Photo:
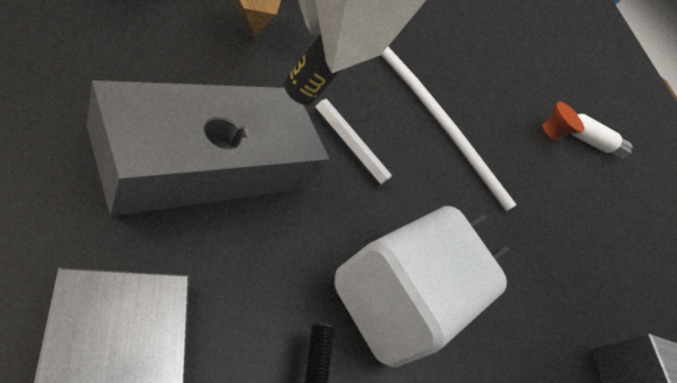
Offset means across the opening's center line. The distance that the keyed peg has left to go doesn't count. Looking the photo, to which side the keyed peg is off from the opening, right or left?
Right
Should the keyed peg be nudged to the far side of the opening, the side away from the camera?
No
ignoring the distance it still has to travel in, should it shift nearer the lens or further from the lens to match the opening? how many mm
nearer the lens, 11.7 mm
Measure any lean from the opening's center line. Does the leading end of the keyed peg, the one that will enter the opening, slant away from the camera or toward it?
toward
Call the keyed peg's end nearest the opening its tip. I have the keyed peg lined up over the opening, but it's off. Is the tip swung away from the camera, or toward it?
Toward the camera.
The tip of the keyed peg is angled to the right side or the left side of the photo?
It is angled to the left side.
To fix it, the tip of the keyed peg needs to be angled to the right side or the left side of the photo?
It needs to be angled to the right side.
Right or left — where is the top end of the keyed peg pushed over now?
It is pushed over to the right.
